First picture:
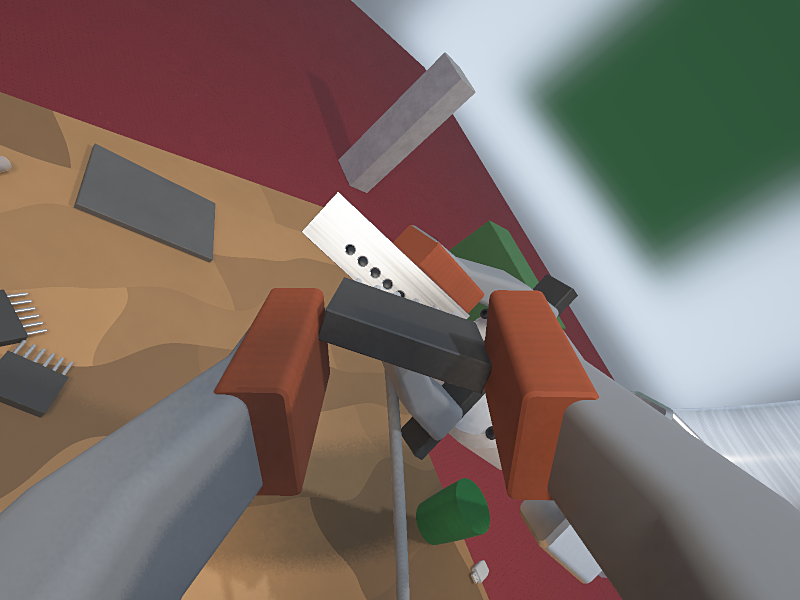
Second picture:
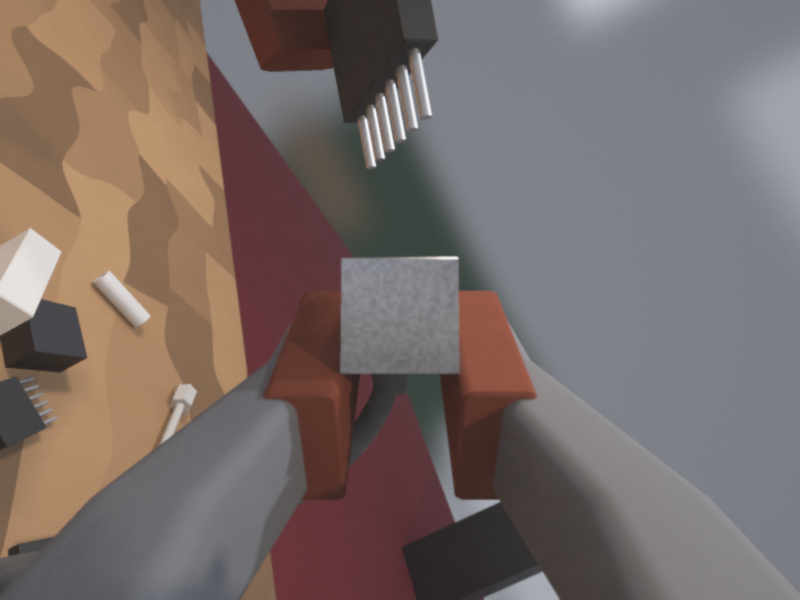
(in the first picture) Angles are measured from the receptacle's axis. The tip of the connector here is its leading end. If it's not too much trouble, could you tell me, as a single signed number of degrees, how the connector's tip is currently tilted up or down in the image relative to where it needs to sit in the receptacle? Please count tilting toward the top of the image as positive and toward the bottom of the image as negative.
+12°
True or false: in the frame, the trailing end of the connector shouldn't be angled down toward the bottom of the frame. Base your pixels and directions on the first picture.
True
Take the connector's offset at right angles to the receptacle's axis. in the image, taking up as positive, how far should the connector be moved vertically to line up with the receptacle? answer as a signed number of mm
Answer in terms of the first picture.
+4.4 mm
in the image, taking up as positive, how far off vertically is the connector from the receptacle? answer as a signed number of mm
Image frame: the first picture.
-4.4 mm
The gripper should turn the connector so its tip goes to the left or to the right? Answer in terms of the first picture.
So the tip goes to the left.
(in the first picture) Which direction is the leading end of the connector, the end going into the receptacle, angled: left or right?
right
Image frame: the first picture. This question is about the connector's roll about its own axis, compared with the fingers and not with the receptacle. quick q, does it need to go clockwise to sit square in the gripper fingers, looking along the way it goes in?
no
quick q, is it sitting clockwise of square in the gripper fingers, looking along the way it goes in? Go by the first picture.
yes
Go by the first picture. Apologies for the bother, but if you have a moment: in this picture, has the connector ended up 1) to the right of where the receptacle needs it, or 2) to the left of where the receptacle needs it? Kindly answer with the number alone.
1
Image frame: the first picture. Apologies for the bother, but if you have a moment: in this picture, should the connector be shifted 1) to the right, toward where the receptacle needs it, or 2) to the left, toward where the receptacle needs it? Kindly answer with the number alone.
2
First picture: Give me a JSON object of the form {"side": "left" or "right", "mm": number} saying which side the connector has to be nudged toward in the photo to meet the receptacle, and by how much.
{"side": "left", "mm": 6.2}
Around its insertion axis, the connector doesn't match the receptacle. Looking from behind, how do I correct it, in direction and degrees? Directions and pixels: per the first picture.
Clockwise by 24°
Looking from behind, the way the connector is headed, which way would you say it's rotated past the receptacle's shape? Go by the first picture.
Counterclockwise.
